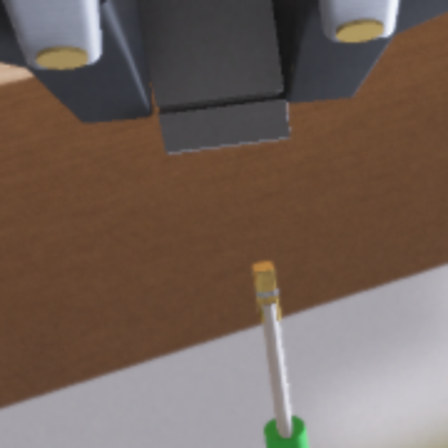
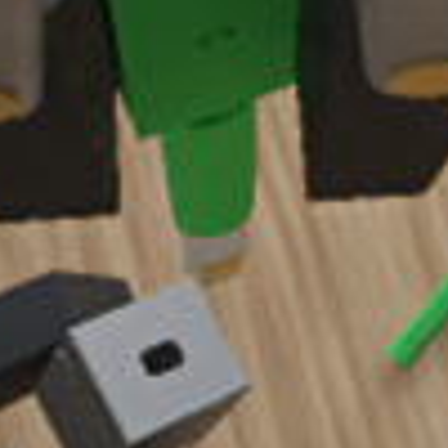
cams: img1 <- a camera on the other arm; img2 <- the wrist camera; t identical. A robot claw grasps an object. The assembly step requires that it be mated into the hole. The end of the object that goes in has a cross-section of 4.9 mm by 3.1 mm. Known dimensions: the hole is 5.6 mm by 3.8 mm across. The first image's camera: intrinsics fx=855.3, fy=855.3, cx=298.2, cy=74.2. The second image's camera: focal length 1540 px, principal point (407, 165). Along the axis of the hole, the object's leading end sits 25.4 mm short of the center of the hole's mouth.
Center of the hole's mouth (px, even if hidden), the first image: (229, 116)
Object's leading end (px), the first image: (262, 266)
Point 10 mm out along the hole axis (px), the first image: (240, 179)
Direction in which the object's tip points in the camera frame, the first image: [-0.13, -0.99, -0.06]
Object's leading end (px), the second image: (218, 269)
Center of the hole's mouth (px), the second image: (162, 358)
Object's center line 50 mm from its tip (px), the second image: (207, 115)
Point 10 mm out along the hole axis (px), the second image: (185, 329)
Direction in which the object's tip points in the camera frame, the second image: [-0.10, 0.31, 0.95]
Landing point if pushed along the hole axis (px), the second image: (158, 350)
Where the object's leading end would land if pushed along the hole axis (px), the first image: (238, 115)
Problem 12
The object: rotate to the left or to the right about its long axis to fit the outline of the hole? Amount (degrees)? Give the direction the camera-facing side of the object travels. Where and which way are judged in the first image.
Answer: Unclear from this view: probably between 20° left and 9° right. I'd look again from closer, or from another side.
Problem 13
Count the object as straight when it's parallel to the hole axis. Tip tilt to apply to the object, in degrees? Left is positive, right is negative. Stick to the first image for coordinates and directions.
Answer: +2°
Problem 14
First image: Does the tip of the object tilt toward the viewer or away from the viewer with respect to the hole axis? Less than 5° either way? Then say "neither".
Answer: Away
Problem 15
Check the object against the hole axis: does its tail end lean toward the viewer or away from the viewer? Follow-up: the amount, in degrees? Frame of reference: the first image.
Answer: Toward, 20°
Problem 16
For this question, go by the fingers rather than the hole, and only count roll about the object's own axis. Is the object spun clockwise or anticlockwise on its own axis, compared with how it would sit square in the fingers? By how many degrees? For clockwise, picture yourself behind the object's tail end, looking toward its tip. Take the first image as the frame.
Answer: Unclear from this view: somewhere between 3° clockwise and 26° anticlockwise. A closer look or another angle would help.
